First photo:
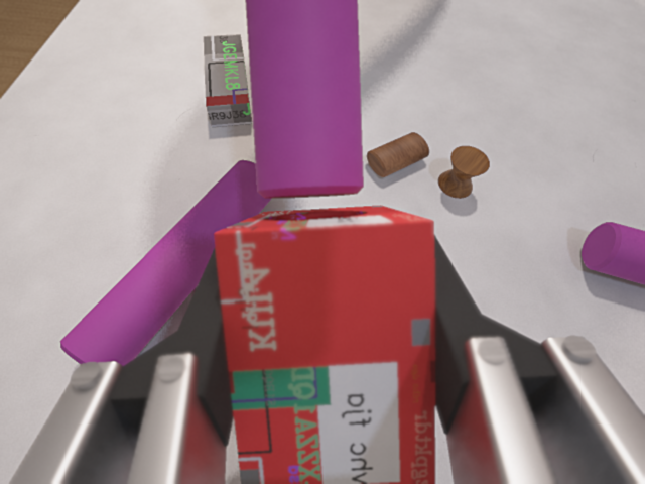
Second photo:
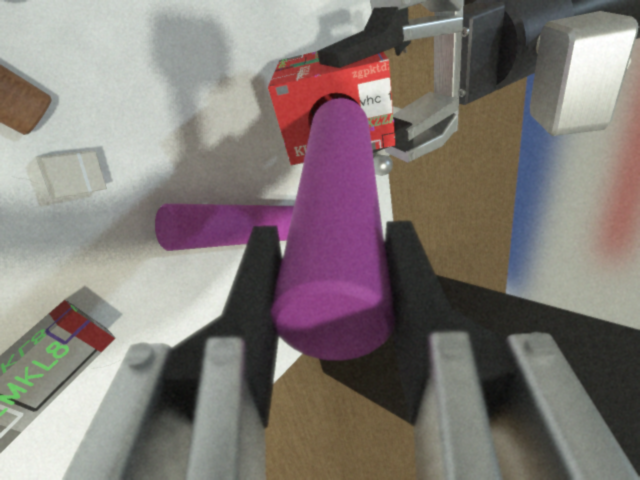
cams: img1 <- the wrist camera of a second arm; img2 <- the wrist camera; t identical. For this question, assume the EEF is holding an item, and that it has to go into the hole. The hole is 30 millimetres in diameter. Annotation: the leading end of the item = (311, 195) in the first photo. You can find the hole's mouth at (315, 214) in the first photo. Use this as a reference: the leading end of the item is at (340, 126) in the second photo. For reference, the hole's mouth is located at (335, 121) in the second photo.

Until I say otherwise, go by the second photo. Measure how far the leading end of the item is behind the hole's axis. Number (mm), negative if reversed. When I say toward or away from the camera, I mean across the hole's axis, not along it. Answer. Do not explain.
0.7
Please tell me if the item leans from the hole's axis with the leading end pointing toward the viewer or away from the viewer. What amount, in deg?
away, 0.5 deg
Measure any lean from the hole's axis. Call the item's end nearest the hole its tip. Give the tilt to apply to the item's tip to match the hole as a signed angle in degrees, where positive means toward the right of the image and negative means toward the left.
-3.2°
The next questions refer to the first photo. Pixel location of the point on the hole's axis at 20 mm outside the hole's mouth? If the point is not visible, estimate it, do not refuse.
(311, 143)
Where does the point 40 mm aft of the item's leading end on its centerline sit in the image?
(303, 45)
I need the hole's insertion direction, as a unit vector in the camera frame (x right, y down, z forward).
[0.06, 0.99, 0.16]
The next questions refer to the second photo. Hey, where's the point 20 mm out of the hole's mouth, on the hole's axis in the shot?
(337, 136)
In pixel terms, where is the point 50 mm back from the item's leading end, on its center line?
(338, 172)
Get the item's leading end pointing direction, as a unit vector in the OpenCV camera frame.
[0.06, -0.63, 0.77]
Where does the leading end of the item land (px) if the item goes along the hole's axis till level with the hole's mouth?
(339, 122)
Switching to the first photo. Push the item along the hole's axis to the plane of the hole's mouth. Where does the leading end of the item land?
(312, 215)
